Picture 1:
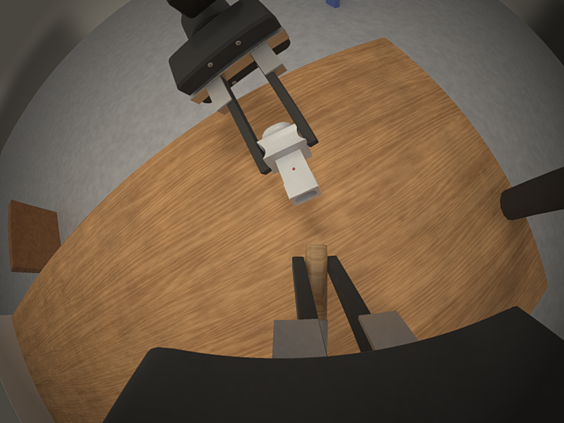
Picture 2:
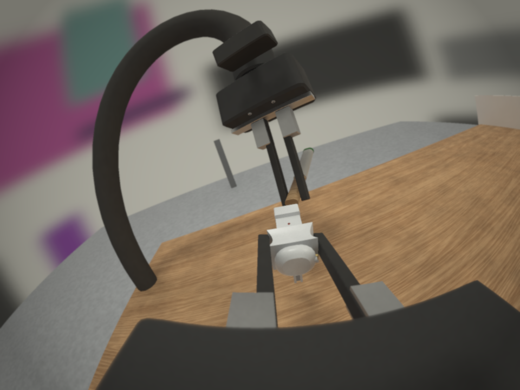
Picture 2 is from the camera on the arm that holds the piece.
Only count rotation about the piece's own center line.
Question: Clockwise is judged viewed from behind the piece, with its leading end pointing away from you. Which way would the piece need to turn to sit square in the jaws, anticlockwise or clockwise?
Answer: clockwise
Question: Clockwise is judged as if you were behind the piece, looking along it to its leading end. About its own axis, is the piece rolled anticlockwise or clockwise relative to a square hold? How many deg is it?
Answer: anticlockwise, 11°
